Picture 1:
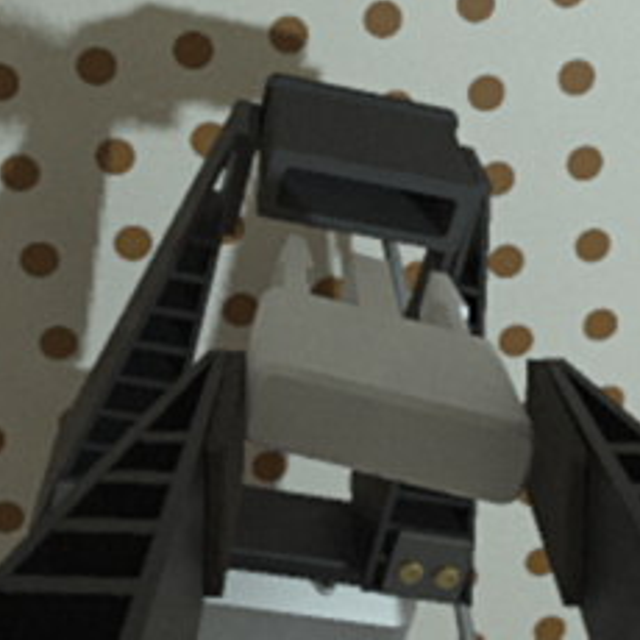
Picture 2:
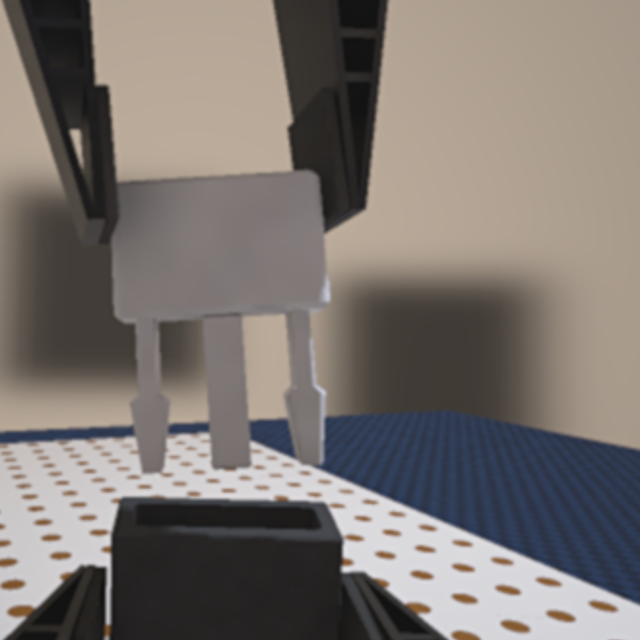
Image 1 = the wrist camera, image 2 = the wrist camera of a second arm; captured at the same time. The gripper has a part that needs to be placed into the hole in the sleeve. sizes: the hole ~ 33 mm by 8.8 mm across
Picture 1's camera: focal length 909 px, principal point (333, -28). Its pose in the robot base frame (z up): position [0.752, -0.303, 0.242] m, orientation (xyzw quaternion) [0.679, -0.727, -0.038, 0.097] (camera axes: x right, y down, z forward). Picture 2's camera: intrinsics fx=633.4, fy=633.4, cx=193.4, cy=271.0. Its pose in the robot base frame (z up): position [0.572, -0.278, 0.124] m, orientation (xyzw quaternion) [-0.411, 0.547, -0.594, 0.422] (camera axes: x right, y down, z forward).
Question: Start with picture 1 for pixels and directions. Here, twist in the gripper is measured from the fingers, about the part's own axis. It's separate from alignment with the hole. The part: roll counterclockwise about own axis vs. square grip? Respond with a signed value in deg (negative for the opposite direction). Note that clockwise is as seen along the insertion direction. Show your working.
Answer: Across its tip, its midline runs from (283, 255) to (443, 296)
Square in the fingers, that would run from (280, 275) to (446, 276)
So it's rolled about 14° clockwise
=> -14
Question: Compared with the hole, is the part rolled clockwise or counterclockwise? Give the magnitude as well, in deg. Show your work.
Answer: Across its tip, its midline runs from (283, 255) to (443, 296)
Matched to the hole, that would run from (282, 257) to (443, 294)
So it's rolled about 2° clockwise
=> 2° clockwise
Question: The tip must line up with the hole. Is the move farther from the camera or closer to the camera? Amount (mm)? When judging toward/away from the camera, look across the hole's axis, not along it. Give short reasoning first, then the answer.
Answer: Picture 1: tip at (363, 276), hole at (367, 203)
Picture 2: tip at (231, 466), hole at (225, 515)
Let g be the gap along the axis, d the offset away from picture 1's camera, and s the offset to the right in picture 1
s ≈ -2.5 mm
In picture 1 it looks 12.0 mm out along the axis: 0.55 g + 0.83 d + 0.01 s = 12.0
In picture 2 it looks 7.7 mm out along the axis: 0.9 g - 0.39 d + 0.19 s = 7.7
Solving: g = 11.9 mm, d = 6.6 mm
=> 6.6 mm closer
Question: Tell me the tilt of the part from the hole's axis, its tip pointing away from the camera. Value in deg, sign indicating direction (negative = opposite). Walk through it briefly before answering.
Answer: If it were straight, the part would be seen about 38° from end-on
It's seen about 23° from end-on
Its rear end leans 38 - 23 = 15° closer to the camera, so its tip points farther from the camera
=> +15
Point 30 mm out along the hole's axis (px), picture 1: (384, 314)
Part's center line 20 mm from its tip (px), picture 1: (372, 330)
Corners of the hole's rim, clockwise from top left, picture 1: (285, 165), (459, 199), (446, 239), (273, 206)
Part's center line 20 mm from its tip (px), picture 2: (223, 343)
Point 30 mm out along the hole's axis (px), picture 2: (231, 348)
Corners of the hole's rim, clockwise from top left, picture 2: (134, 502), (314, 507), (324, 530), (129, 525)
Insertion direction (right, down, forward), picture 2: [-0.03, 1.00, 0.08]
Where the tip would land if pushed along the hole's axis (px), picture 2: (228, 535)
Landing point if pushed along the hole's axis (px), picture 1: (358, 235)
